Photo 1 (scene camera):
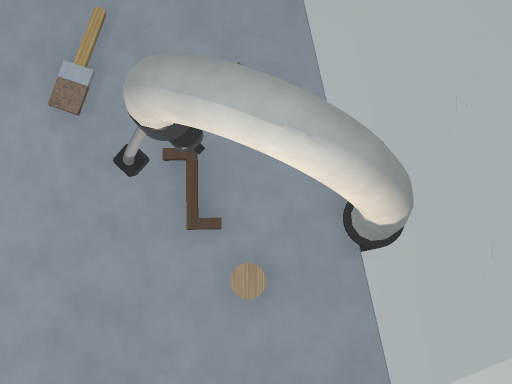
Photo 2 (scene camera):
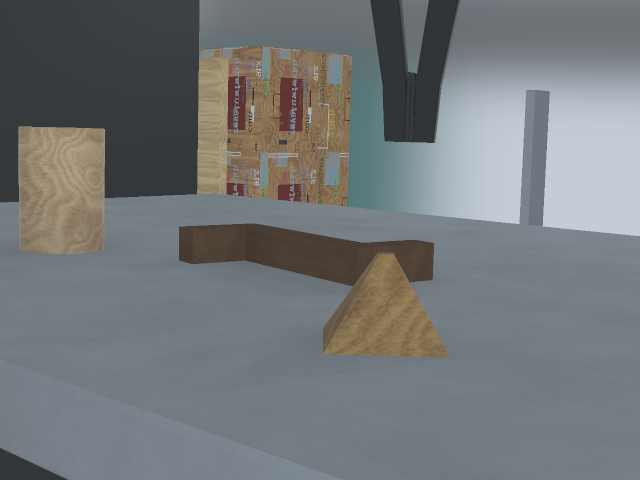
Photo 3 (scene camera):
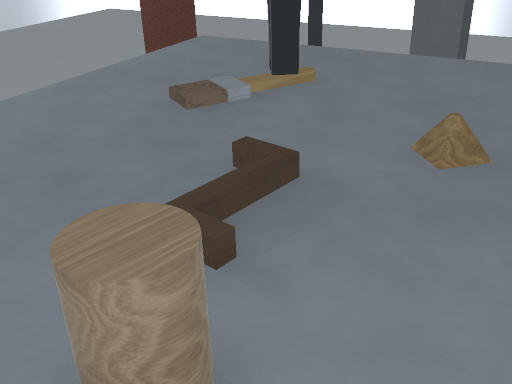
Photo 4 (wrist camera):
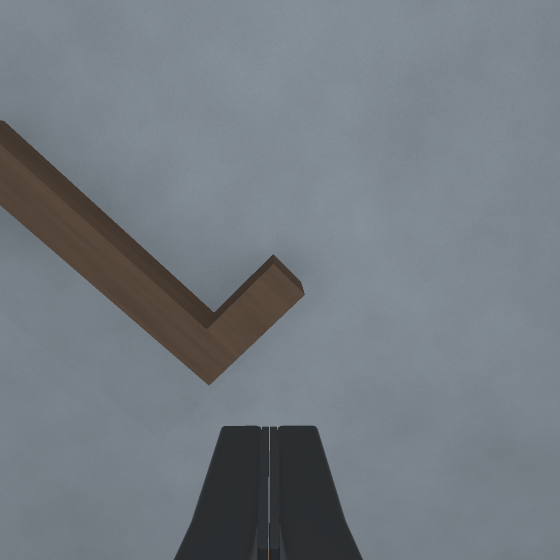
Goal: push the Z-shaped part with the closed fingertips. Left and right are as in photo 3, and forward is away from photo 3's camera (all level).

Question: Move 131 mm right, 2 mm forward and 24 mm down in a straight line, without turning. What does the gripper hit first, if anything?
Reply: Nothing
